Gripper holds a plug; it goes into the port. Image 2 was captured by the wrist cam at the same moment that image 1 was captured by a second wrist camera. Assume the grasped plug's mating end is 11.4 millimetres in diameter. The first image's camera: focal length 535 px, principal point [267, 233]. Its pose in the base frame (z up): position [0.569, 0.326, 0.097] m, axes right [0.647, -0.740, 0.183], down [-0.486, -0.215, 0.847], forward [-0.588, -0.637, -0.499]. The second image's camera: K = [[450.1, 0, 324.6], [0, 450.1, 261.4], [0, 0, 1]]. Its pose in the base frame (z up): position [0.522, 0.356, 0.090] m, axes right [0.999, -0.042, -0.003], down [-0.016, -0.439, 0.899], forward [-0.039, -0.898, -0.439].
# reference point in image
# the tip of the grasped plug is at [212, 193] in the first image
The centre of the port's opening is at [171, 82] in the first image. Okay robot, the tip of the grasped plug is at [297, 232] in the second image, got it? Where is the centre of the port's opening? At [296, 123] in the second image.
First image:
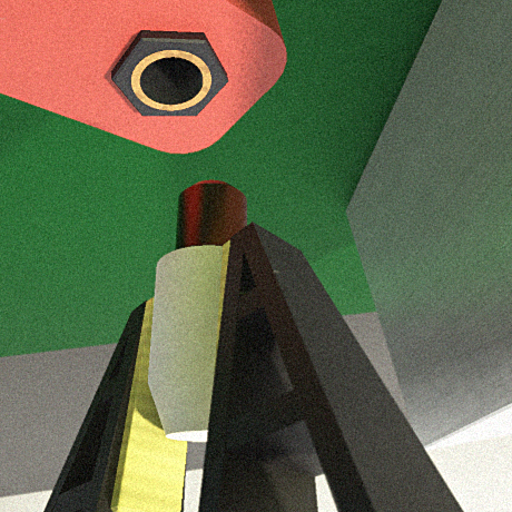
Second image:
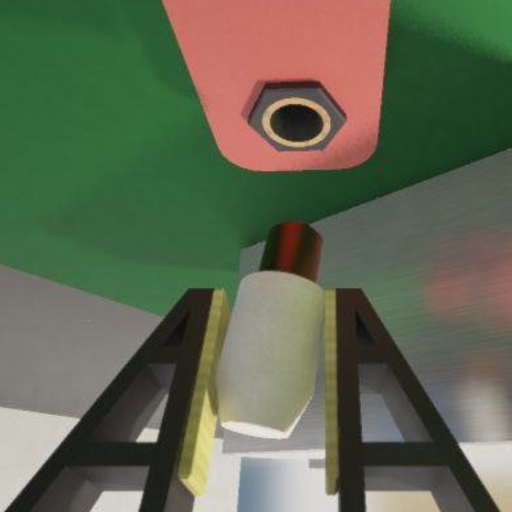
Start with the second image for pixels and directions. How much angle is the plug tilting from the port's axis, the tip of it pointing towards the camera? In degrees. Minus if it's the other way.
-4
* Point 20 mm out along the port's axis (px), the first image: [183, 167]
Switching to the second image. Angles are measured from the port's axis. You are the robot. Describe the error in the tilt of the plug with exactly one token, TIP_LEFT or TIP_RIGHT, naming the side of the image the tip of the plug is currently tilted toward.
TIP_RIGHT
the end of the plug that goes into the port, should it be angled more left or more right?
left
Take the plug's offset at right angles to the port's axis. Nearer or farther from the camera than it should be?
farther
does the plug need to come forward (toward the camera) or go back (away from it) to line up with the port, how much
forward, 5.1 mm
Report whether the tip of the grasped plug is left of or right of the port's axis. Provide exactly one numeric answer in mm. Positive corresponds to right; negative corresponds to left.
1.0
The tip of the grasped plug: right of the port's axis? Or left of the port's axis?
Right
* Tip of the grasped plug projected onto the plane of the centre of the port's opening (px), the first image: [196, 91]
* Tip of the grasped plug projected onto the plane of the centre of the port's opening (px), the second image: [300, 140]
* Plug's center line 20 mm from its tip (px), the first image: [210, 305]
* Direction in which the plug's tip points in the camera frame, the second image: [0.14, -0.85, 0.51]
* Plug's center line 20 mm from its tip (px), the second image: [277, 323]
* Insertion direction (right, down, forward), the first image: [-0.18, -0.85, 0.50]
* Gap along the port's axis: 23.9 mm
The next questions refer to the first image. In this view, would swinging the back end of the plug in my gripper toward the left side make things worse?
Yes
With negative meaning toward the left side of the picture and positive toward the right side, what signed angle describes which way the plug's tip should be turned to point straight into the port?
-9°
